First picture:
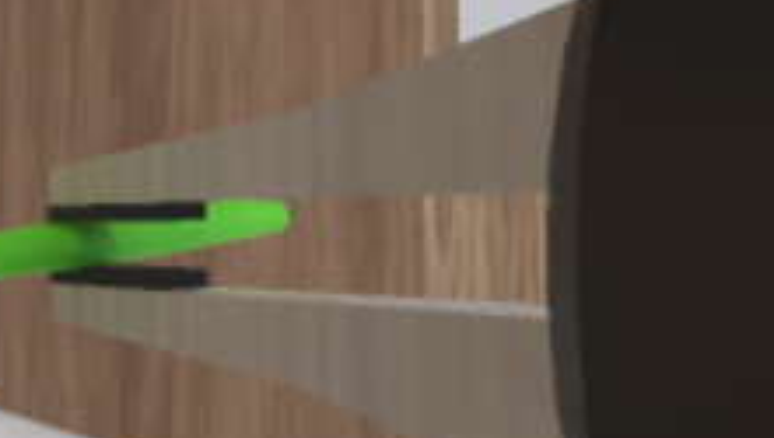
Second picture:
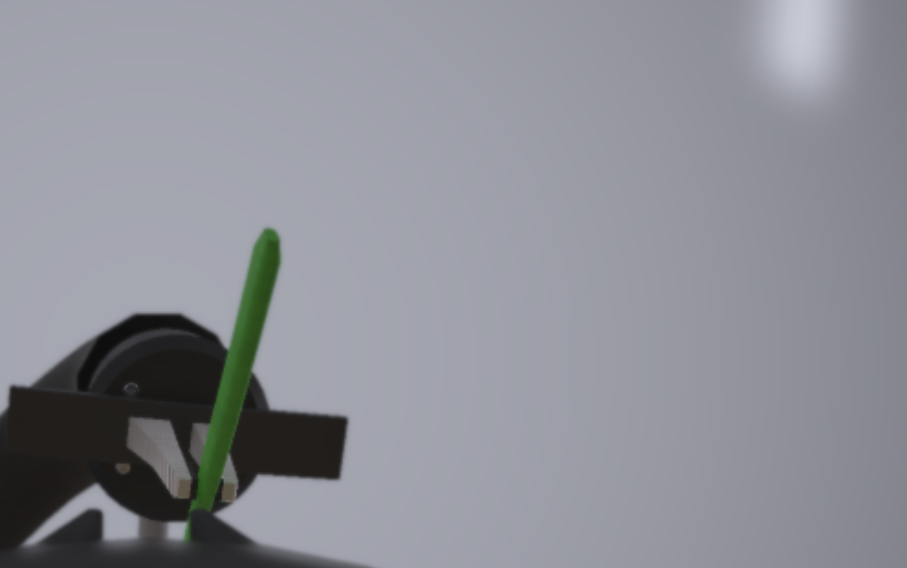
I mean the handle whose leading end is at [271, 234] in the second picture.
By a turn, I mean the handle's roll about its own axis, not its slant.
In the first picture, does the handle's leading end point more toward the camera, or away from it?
away
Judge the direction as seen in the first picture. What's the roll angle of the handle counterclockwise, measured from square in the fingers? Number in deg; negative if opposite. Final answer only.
-5.9
